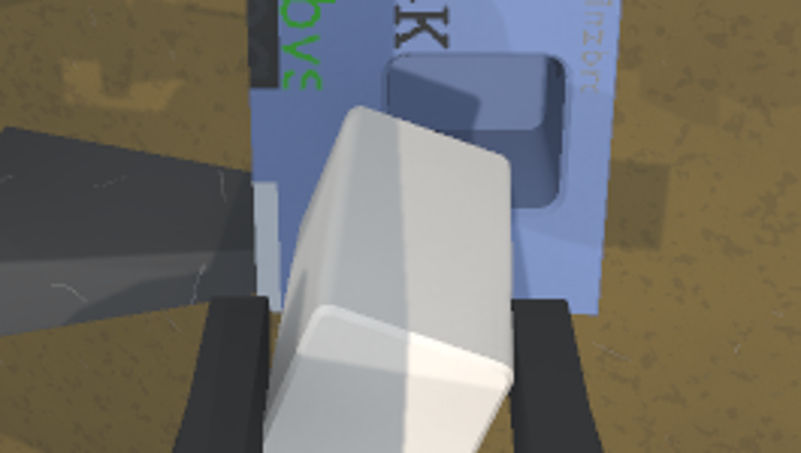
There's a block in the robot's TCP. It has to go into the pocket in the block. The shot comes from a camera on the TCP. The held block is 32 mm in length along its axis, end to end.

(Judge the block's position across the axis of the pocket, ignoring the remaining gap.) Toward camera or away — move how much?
0.7 mm away from the camera.

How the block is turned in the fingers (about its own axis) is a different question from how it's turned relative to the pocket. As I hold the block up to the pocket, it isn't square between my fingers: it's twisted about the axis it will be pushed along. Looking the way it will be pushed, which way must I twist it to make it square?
Counterclockwise

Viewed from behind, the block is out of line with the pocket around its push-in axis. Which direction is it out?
Clockwise

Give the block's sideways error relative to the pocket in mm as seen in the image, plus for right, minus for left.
-7.8 mm

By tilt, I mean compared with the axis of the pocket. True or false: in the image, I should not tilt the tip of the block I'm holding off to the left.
False

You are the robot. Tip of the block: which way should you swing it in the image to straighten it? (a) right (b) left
b

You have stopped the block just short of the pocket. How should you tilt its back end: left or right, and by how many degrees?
Right, 3°
